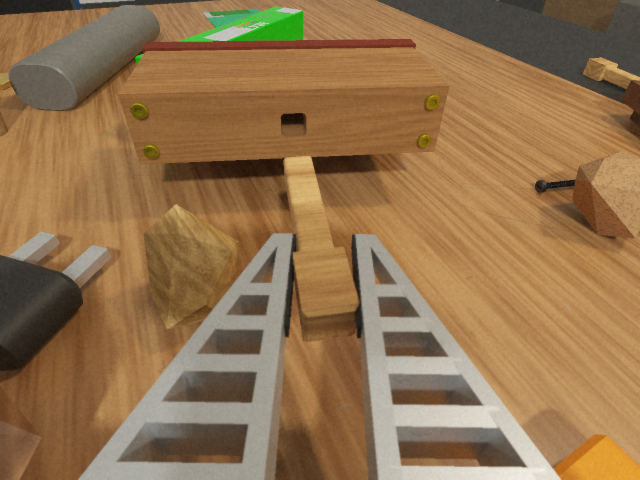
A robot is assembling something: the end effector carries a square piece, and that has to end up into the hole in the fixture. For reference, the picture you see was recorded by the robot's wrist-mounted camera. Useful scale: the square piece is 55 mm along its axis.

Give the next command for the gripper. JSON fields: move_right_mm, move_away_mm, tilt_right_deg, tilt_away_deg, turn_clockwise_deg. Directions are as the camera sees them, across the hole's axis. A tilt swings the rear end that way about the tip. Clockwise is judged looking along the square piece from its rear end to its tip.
{"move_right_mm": 0.8, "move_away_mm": 3.4, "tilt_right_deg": -2, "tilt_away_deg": -5, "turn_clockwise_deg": 1}
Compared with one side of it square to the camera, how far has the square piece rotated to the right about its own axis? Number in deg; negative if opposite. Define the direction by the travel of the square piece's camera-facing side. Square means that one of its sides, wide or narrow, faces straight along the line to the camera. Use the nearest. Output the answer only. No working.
8
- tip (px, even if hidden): (297, 167)
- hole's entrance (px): (293, 125)
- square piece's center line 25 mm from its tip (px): (309, 225)
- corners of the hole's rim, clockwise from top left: (280, 113), (306, 112), (306, 136), (281, 137)
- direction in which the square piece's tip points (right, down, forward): [-0.16, -0.71, 0.68]
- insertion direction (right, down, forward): [-0.12, -0.66, 0.74]
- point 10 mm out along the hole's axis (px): (295, 138)
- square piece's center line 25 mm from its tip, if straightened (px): (305, 219)
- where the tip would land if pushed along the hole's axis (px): (290, 116)
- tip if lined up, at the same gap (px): (301, 176)
